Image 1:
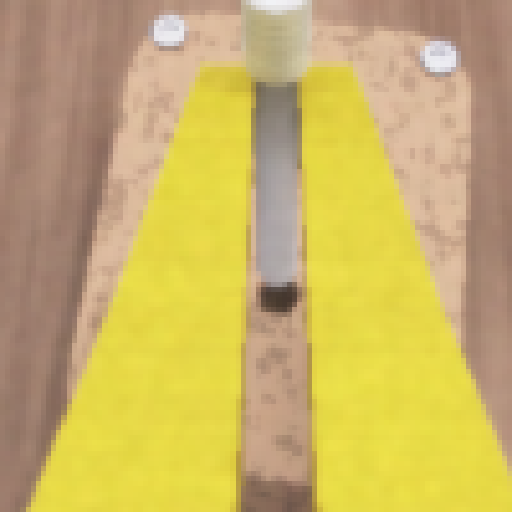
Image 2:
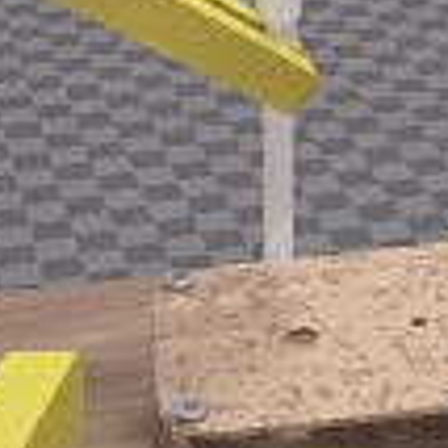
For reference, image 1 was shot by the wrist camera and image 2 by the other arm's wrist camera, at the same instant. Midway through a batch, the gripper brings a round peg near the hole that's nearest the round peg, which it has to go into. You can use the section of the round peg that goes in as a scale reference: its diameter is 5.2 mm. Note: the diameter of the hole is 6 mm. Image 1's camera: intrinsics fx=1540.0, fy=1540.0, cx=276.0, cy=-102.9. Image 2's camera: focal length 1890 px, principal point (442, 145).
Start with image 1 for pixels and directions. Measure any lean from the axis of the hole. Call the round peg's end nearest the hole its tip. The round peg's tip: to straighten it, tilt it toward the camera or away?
Away, by 4°.
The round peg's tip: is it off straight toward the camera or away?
Toward, by 4°.
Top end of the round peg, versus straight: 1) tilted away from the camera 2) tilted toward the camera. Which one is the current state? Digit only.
1
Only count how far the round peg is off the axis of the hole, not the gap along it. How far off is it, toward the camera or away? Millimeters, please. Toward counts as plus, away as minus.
+3 mm
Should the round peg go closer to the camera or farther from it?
Farther
